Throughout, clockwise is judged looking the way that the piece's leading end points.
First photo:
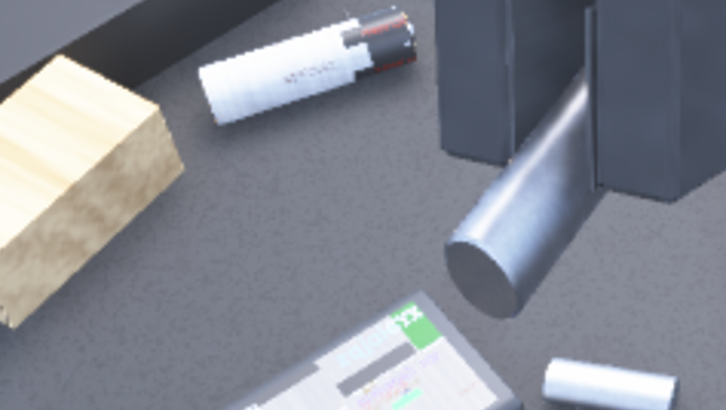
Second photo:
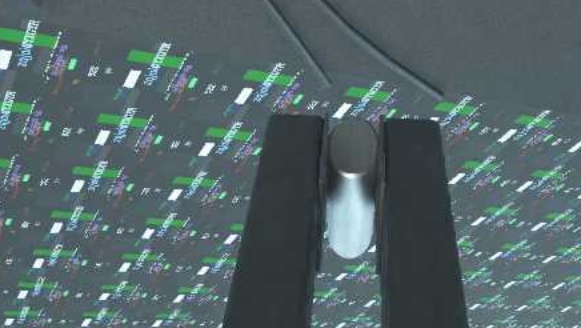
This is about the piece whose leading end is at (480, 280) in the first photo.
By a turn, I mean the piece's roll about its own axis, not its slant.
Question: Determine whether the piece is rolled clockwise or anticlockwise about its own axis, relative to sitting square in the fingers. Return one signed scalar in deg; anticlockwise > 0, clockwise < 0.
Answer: 0
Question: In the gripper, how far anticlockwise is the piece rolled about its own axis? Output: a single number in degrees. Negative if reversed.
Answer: 0
